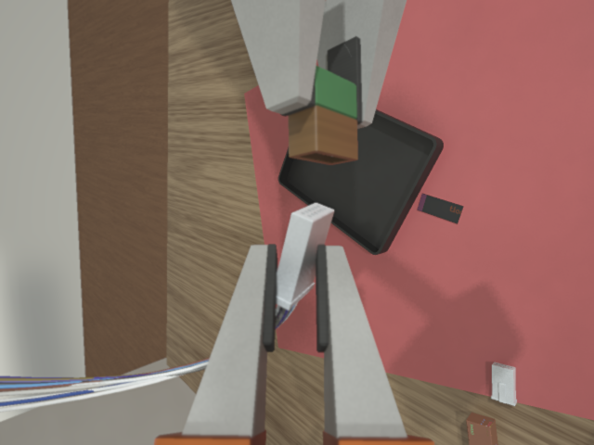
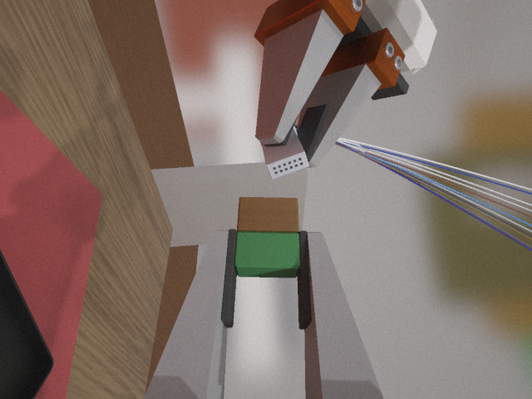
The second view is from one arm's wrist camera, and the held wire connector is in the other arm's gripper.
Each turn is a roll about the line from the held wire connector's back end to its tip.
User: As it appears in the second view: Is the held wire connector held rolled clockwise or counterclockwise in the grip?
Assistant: clockwise
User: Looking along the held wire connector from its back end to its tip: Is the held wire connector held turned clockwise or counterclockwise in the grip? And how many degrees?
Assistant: 28.3° counterclockwise
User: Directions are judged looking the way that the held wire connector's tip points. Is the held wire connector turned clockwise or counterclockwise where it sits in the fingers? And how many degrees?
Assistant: 28.3° counterclockwise
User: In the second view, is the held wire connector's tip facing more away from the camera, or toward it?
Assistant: toward
